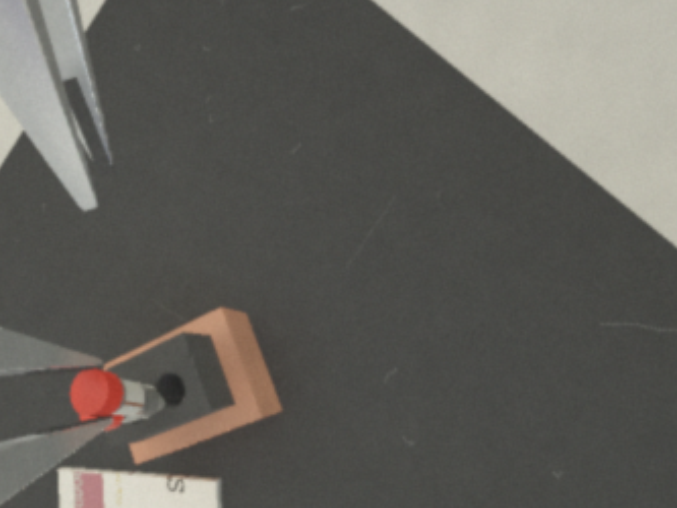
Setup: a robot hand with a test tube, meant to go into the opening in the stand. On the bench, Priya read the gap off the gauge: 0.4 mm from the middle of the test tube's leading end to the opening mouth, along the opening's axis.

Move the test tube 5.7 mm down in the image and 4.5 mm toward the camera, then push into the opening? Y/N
No. That move goes the wrong way. Tilt the test tube's rear end 10.0 deg down in the image, pivoting on its tip. Shift the test tube 5.7 mm up in the image and 4.5 mm toward the camera. Then slide it straight in.
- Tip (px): (162, 404)
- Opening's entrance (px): (169, 390)
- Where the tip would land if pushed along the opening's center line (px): (162, 403)
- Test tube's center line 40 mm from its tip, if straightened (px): (103, 413)
